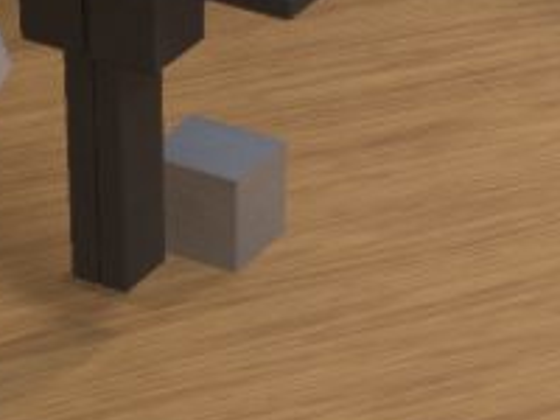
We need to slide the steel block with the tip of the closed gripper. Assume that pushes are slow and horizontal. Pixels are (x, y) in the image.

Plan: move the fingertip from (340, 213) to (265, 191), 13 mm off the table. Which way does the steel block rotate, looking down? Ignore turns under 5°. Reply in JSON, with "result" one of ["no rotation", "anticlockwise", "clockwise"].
{"result": "anticlockwise"}
